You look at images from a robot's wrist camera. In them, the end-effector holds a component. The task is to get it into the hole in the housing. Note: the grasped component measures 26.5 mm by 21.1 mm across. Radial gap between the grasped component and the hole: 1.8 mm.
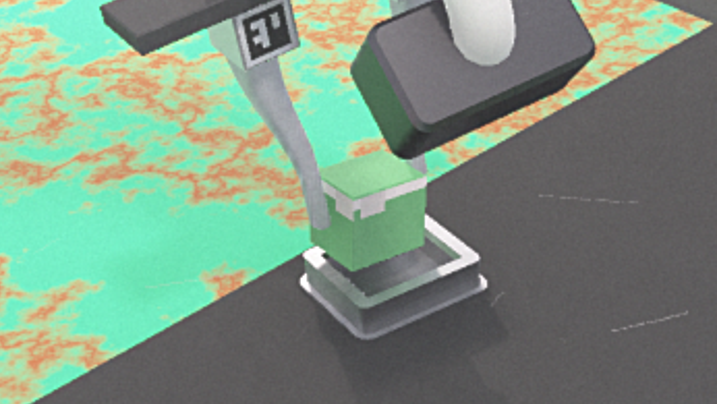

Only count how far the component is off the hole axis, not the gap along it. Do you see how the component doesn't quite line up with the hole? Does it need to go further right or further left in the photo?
It needs to go further right.
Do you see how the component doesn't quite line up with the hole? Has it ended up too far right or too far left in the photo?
It's ended up too far left.
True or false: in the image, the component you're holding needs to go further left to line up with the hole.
False
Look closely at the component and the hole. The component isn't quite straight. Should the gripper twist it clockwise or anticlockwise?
clockwise
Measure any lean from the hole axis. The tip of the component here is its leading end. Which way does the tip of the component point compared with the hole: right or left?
Left
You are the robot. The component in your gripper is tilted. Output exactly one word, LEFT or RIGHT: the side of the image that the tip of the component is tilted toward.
LEFT
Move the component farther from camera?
No
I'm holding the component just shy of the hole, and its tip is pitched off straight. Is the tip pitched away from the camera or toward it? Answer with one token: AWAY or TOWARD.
TOWARD
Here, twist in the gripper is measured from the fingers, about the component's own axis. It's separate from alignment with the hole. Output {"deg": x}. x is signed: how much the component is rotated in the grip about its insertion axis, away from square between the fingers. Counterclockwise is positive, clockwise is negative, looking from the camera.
{"deg": 5}
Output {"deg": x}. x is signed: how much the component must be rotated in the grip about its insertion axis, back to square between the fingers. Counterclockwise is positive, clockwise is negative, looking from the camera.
{"deg": -5}
